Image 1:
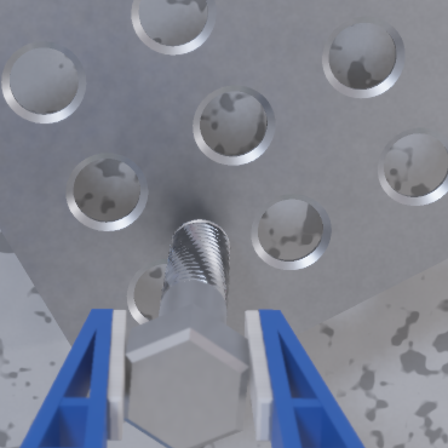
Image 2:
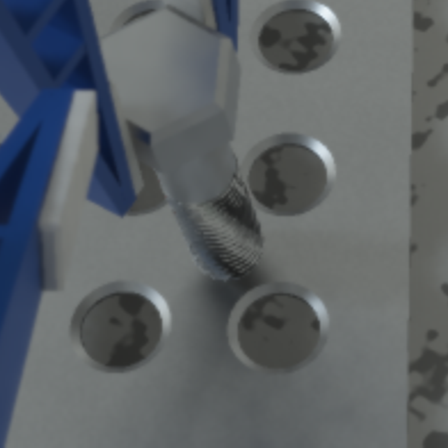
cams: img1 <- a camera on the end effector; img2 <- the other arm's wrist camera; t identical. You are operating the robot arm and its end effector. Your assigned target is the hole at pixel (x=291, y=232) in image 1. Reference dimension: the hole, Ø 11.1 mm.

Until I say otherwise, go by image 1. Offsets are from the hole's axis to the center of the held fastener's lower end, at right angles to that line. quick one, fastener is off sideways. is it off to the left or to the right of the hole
to the left
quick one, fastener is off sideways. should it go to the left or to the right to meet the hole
to the right
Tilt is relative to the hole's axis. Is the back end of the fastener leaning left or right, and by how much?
Left, 7°
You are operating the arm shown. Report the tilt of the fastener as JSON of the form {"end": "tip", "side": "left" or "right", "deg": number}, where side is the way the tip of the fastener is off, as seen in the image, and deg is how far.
{"end": "tip", "side": "right", "deg": 7}
